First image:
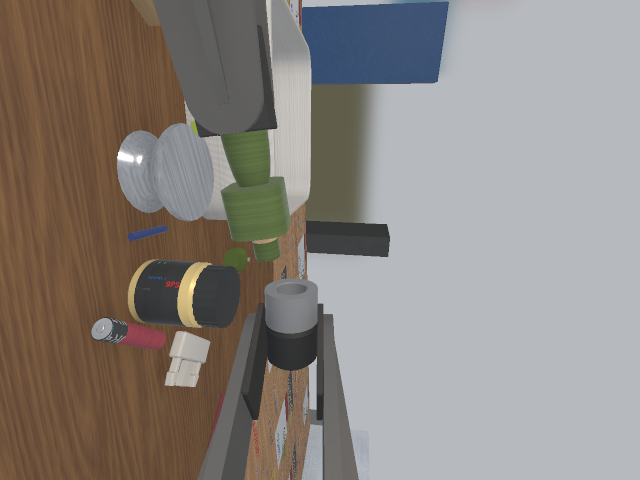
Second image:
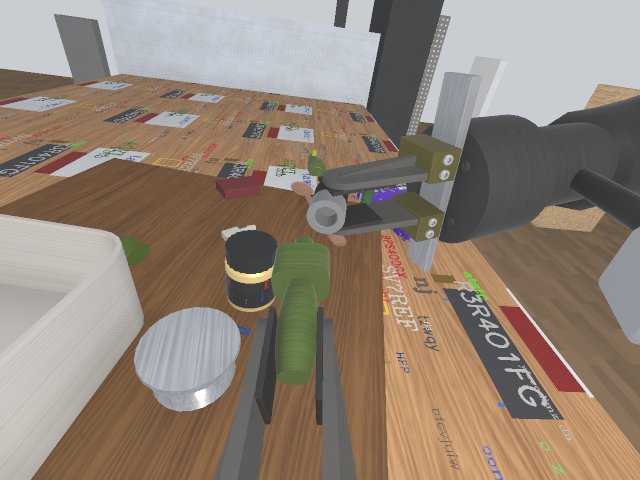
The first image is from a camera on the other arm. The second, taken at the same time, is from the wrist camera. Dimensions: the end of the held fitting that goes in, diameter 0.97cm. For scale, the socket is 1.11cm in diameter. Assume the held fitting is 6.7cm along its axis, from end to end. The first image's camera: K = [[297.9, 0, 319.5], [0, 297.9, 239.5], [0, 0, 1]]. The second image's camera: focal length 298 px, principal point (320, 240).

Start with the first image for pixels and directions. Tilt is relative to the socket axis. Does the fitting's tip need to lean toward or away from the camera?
It needs to lean toward the camera.

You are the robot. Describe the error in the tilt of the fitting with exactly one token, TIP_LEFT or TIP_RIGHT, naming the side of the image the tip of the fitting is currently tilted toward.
TIP_RIGHT

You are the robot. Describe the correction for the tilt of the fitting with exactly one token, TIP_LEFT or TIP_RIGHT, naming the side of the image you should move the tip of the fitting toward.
TIP_LEFT

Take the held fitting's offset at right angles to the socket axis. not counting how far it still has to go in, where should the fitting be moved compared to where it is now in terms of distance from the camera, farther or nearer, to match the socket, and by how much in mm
nearer, 10.7 mm

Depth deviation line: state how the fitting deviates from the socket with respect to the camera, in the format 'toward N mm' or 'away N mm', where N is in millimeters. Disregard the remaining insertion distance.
away 10.7 mm

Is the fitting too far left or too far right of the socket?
left

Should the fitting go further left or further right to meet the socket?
right

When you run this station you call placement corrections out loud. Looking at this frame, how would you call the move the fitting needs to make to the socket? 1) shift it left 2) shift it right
2
